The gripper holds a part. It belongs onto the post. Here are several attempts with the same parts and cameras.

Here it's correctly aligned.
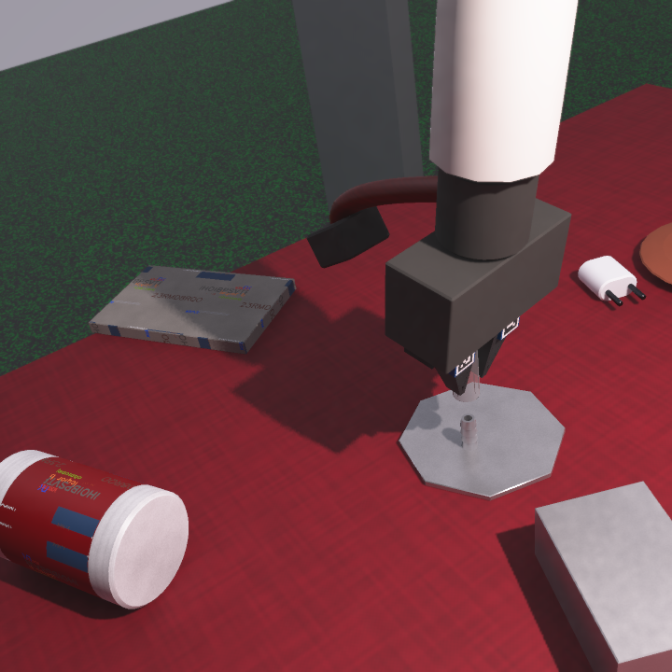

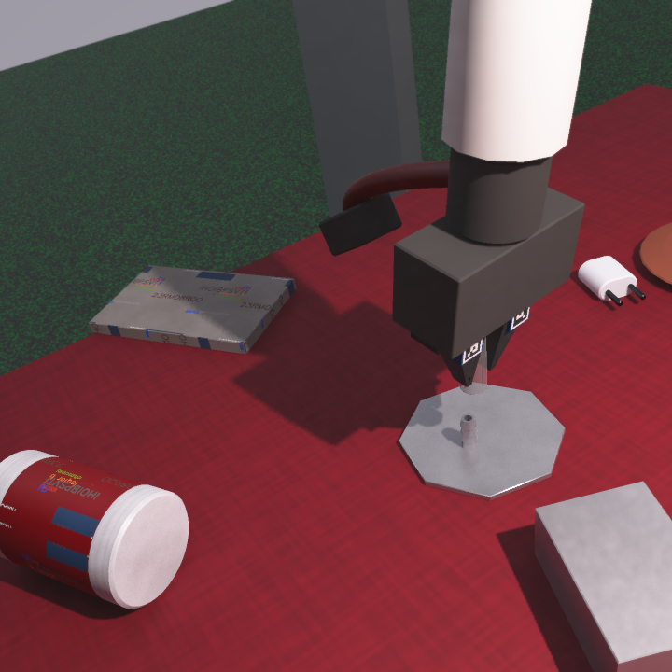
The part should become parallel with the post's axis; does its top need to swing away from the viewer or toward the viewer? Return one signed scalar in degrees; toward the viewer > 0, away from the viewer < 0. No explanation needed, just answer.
2

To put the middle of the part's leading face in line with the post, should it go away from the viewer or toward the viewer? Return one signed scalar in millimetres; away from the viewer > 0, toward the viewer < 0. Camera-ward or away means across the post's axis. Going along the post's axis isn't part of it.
1

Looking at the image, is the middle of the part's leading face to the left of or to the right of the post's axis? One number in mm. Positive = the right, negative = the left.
5

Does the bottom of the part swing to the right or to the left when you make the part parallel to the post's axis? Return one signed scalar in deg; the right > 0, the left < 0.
1

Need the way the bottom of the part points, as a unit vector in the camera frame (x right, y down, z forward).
[0.13, 0.82, 0.56]

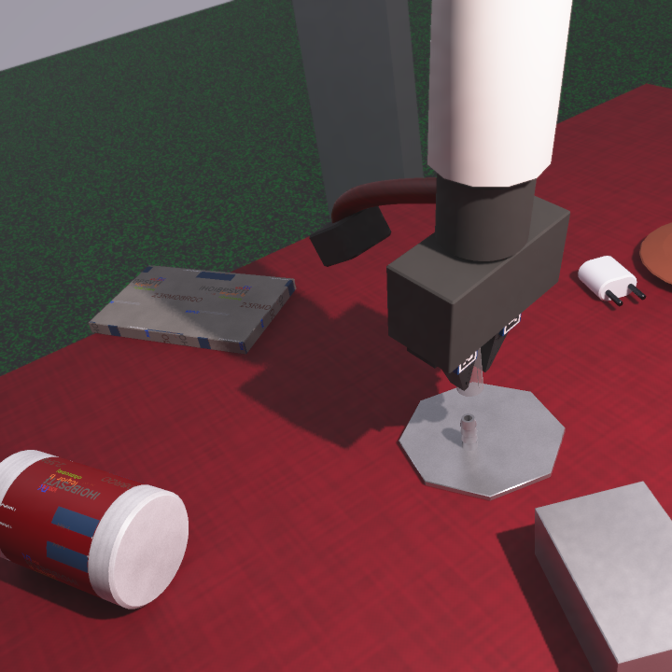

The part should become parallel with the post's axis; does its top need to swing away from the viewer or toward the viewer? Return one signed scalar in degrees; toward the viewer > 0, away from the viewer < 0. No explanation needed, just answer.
-2

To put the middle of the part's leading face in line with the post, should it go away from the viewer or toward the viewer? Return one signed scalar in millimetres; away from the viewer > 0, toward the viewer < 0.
-8

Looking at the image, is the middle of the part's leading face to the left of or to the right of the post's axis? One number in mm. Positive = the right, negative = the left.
3

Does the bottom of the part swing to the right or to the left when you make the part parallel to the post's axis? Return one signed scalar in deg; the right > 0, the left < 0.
-1

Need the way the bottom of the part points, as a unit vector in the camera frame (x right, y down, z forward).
[0.18, 0.78, 0.61]

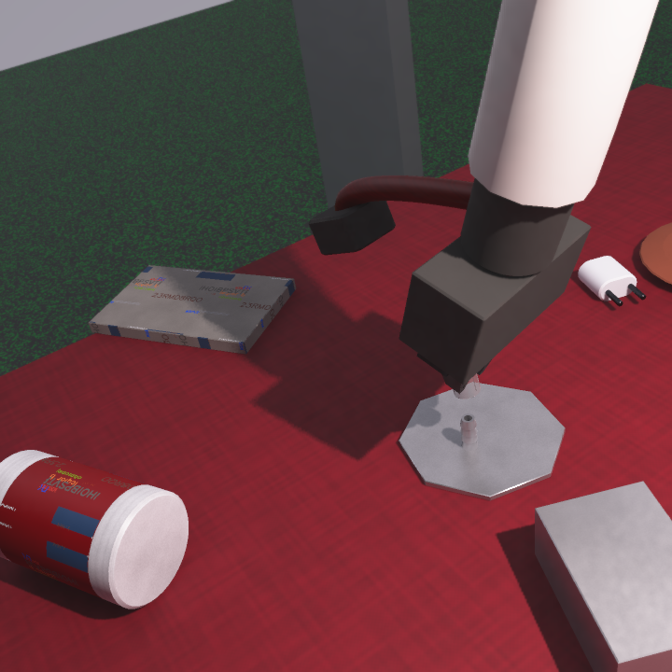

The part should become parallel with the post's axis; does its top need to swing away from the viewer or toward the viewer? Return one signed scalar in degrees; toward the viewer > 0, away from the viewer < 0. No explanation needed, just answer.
6

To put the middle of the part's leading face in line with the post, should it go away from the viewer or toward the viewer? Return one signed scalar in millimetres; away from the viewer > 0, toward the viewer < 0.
-2

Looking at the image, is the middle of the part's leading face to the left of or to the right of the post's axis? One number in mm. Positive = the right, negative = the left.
1

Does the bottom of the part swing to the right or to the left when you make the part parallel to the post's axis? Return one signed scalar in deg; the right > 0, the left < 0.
-9

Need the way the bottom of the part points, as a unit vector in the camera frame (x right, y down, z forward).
[0.30, 0.83, 0.47]

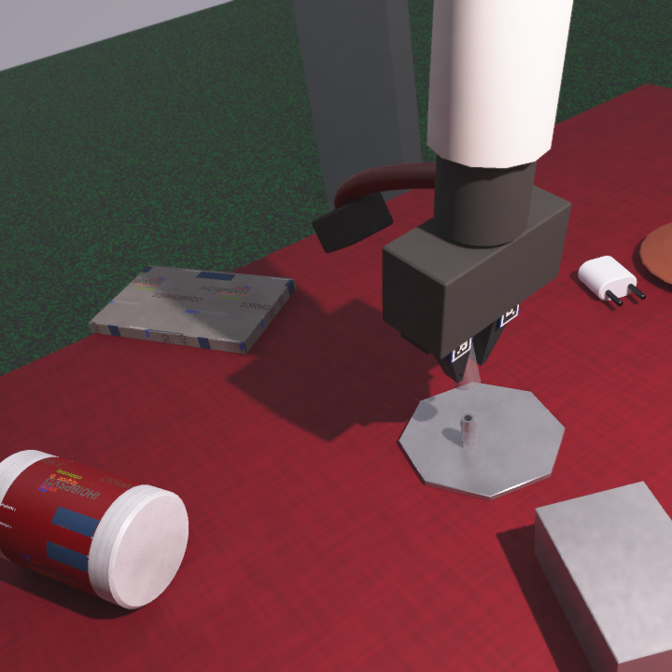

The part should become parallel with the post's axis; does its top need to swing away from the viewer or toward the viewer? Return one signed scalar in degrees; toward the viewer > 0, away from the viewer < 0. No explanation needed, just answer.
12

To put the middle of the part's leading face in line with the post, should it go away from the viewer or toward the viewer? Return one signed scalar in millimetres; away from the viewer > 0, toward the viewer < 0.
-4

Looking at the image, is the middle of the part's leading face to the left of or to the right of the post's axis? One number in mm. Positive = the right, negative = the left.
1

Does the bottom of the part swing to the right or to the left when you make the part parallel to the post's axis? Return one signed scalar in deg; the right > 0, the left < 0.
-8

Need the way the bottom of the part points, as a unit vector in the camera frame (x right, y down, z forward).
[0.26, 0.89, 0.38]

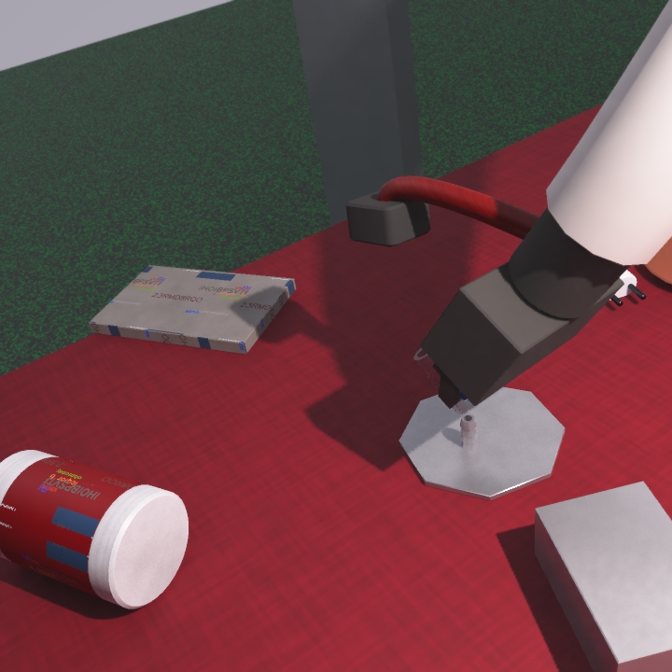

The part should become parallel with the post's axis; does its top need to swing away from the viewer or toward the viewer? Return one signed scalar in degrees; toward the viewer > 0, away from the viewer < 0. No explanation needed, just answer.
12

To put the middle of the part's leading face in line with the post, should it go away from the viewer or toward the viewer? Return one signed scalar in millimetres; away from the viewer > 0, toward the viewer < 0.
0

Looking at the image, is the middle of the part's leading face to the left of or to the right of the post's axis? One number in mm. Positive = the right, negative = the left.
0

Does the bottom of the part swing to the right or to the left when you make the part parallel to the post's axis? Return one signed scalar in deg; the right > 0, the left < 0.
-31

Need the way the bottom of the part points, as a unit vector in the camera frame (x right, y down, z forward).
[0.61, 0.74, 0.27]
